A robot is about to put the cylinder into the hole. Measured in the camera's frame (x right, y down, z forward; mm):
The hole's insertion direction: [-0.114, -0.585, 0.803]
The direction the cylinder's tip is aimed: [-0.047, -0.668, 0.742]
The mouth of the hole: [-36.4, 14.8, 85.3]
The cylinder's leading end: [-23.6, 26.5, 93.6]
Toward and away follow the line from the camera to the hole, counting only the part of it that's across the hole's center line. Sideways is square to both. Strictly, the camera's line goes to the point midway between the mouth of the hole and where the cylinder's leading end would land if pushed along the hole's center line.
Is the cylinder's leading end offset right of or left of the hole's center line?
right
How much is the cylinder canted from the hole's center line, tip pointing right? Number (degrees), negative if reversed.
+2
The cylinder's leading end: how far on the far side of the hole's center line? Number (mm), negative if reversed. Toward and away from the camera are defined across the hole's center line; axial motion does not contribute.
+10
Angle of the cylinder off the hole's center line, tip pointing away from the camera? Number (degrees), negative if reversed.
-7
